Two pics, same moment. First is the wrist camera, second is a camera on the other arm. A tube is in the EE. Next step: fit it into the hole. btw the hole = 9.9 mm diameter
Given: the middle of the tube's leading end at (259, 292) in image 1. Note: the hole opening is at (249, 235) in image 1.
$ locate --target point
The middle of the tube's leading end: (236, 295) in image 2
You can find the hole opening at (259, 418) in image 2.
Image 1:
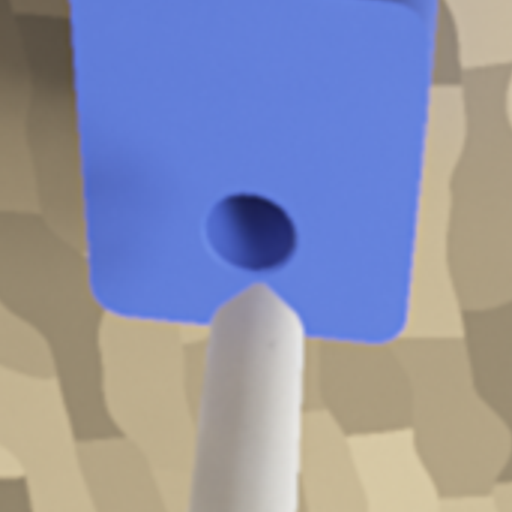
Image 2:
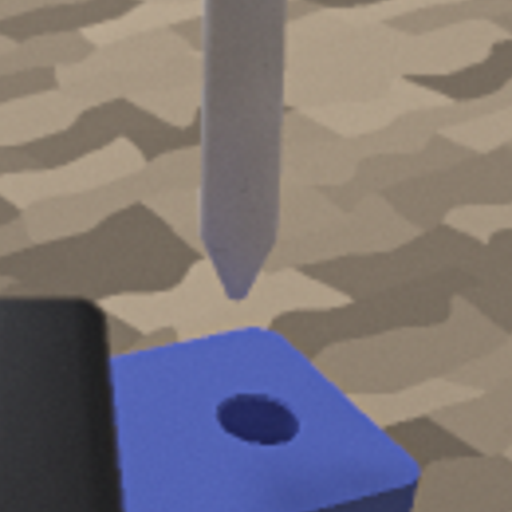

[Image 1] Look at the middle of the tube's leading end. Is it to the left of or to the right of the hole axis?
Right
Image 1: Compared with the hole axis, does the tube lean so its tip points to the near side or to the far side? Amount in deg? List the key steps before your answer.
Tip at (259, 292)
30 mm back along its center line: (246, 460)
If it were straight, that would be at (220, 475)
The difference has a component of 18.9 px to the near side
At about 8.39 px/mm, that's 18.9 / 8.39 = 2.3 mm
Its rear end leans asin(2.3 / 30) = 4° that way, so its tip points to the far side
So: 4° to the far side
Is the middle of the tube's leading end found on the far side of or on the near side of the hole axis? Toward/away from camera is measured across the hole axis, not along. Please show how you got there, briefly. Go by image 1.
Image 1: tip at (259, 292), hole at (249, 235)
Image 2: tip at (236, 295), hole at (259, 418)
Let g be the gap along the axis, d the offset away from image 1's camera, and s the offset to the right in image 1
s ≈ 2.4 mm
In image 1 it looks 5.4 mm out along the axis: 0.54 g + 0.84 d - 0.01 s = 5.4
In image 2 it looks 13.9 mm out along the axis: 0.83 g + 0.25 d + 0.5 s = 13.9
Solving: g = 16.6 mm, d = -4.2 mm
So: Near side
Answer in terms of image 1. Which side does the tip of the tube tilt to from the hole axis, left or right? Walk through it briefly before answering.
Tip at (259, 292)
30 mm back along its center line: (246, 460)
If it were straight, that would be at (220, 475)
The difference has a component of 21.8 px right
At about 11.17 px/mm, that's 21.8 / 11.17 = 2.0 mm
Its rear end leans asin(2.0 / 30) = 4° that way, so its tip points left
So: Left
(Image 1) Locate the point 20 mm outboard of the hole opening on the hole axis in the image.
(225, 337)
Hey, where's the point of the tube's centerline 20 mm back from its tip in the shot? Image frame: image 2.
(241, 143)
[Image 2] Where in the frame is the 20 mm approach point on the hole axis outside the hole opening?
(280, 278)
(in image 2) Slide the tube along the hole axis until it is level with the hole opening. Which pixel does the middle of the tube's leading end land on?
(220, 411)
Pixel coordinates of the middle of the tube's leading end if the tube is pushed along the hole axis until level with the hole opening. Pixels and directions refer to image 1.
(277, 208)
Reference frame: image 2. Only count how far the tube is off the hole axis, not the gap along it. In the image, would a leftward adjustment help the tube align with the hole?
No
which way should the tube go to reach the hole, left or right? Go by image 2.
right
